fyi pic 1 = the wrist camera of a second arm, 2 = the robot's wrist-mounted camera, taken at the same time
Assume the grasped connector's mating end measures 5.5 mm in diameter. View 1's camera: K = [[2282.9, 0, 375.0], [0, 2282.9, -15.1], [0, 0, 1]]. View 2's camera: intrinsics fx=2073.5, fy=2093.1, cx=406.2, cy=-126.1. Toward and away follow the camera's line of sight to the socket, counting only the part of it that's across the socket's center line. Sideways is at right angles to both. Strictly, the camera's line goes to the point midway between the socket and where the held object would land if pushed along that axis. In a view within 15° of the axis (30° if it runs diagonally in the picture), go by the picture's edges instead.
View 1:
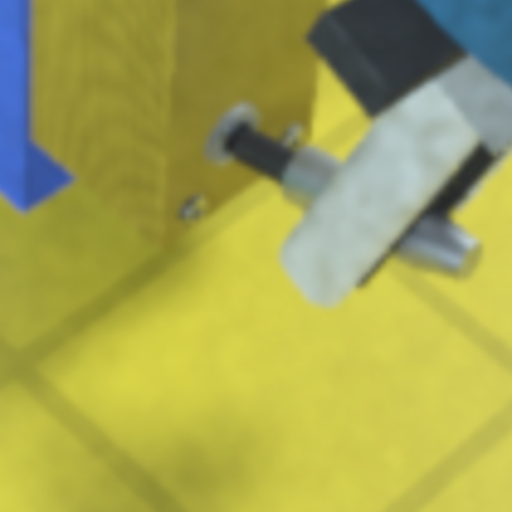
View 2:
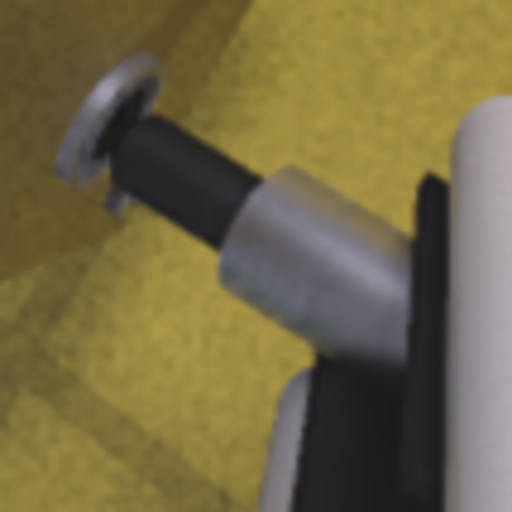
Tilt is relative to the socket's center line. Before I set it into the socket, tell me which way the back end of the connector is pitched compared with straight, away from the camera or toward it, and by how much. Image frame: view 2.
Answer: Toward the camera by 9.9°

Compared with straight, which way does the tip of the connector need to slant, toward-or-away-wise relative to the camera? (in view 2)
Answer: Toward the camera

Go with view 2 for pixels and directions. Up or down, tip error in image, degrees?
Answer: Down 3.2°

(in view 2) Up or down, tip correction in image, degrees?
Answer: Up 3.2°

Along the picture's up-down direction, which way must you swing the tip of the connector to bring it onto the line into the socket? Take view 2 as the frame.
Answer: Upward

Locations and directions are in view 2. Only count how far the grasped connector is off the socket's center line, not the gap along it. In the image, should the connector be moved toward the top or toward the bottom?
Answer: Top
